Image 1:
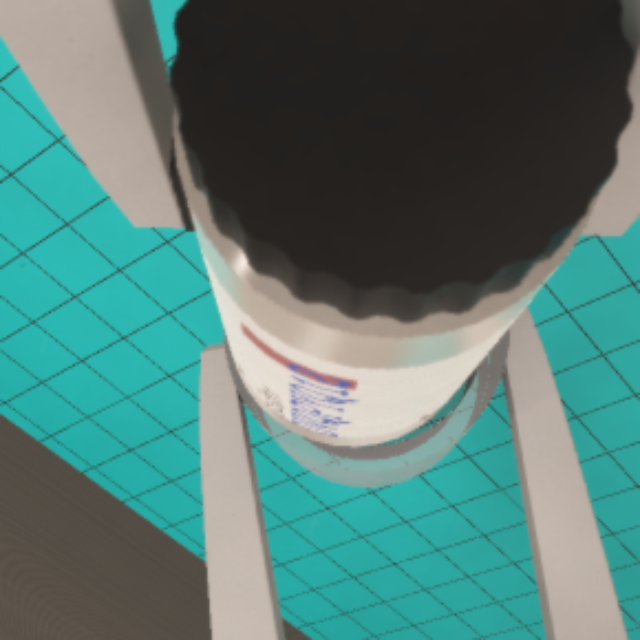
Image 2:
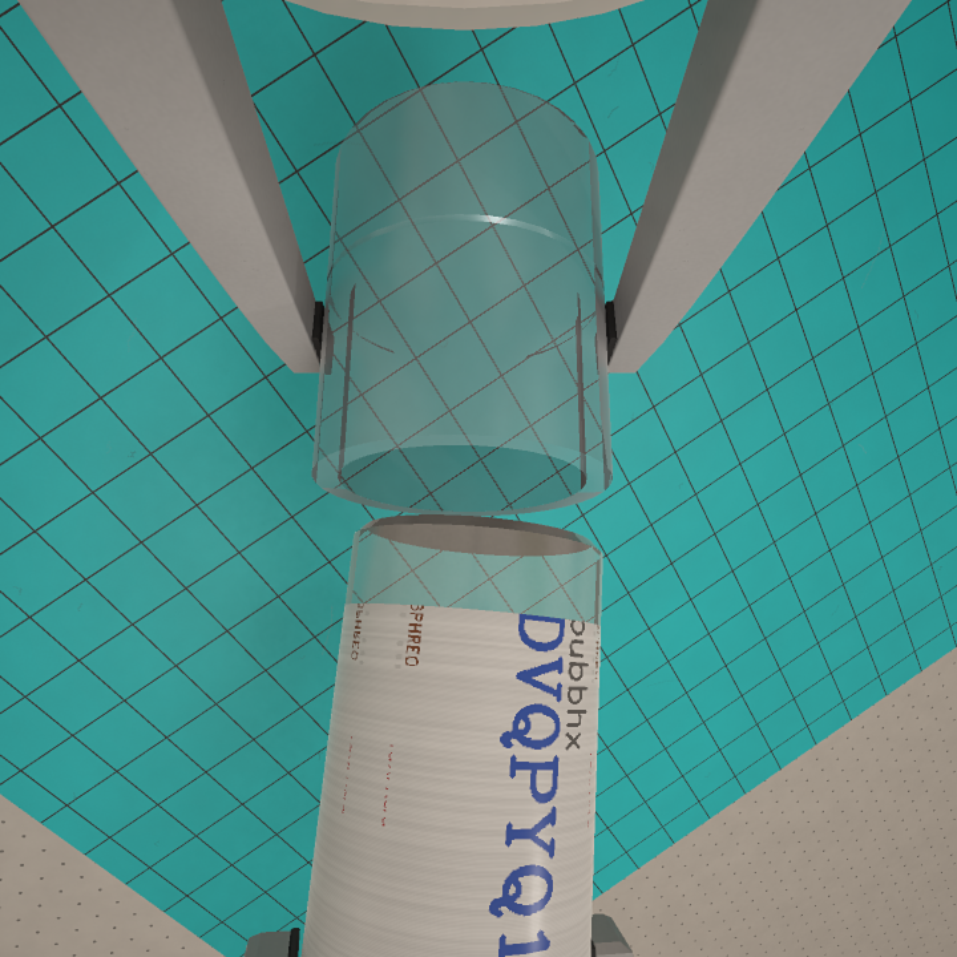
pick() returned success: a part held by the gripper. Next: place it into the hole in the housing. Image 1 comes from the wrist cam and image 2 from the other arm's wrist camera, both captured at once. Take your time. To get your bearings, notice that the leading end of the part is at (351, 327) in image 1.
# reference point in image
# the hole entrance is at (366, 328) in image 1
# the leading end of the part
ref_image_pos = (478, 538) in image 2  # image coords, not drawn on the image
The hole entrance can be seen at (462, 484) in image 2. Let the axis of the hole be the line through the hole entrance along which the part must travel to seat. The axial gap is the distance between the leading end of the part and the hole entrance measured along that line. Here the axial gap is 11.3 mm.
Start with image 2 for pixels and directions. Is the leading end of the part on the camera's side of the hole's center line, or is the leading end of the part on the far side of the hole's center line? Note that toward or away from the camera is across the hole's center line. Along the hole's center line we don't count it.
Camera's side
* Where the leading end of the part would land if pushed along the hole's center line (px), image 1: (352, 337)
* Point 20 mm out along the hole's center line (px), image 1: (366, 307)
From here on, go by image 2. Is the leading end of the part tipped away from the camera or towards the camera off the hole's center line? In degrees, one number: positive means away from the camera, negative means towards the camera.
-1
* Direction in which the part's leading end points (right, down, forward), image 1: [-0.05, 0.14, 0.99]
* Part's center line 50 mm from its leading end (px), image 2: (456, 817)
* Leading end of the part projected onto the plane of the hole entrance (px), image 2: (478, 482)
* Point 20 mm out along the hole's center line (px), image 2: (460, 583)
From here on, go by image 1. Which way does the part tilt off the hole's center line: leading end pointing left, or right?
Left
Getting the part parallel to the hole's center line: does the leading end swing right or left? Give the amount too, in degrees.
Right, 4°
